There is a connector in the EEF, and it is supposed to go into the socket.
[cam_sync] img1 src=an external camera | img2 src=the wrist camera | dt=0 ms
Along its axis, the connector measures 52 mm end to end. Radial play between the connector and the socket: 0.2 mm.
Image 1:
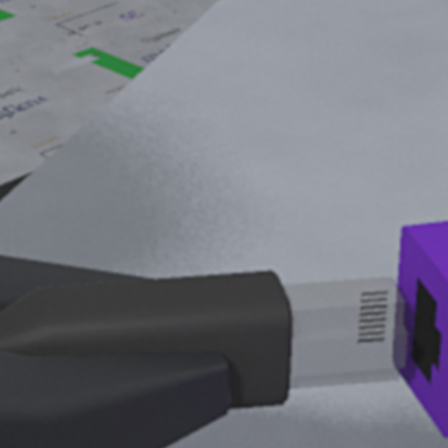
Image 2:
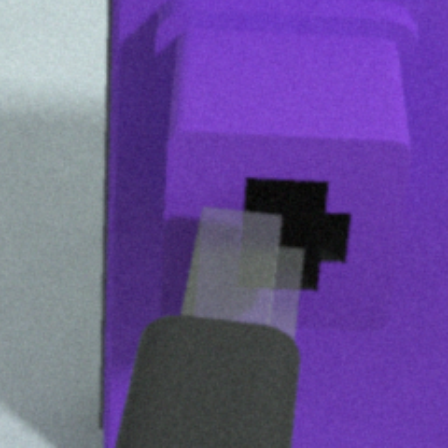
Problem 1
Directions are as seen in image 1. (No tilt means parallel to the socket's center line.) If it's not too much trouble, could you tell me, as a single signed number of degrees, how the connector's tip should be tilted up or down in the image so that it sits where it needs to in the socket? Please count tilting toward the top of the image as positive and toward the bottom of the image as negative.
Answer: +3°
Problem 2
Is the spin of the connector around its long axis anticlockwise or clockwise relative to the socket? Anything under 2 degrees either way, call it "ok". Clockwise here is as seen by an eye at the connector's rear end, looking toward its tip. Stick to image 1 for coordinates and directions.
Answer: ok
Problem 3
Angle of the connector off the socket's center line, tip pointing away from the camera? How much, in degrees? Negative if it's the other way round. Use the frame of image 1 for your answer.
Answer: -4
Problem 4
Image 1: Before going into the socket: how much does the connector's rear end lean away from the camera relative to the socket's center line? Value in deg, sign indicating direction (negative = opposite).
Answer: 4
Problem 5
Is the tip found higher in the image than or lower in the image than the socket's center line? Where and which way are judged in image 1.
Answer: Higher
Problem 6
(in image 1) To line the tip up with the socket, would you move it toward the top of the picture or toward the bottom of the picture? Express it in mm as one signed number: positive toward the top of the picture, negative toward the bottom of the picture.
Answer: -0.8
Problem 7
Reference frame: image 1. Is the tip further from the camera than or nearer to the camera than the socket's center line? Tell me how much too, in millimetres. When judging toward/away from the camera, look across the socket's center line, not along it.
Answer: 3.9 mm further
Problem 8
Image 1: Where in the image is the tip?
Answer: (396, 328)
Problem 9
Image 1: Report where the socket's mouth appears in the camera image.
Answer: (424, 330)
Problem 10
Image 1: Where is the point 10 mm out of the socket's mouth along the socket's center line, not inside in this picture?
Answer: (348, 340)
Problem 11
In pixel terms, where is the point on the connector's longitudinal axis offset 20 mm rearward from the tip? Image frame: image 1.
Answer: (242, 340)
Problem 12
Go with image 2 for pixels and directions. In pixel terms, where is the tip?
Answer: (237, 263)
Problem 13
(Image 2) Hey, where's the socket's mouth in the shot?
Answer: (282, 235)
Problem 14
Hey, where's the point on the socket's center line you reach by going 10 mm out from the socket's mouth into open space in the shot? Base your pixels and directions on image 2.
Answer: (283, 315)
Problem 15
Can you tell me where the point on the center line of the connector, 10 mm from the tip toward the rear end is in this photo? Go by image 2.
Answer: (224, 345)
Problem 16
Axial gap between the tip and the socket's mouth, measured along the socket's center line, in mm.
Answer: 2.2 mm
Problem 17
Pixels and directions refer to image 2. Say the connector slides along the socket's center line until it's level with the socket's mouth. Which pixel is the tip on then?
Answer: (238, 246)
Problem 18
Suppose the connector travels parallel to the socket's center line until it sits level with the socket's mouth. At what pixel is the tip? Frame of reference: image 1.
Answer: (412, 326)
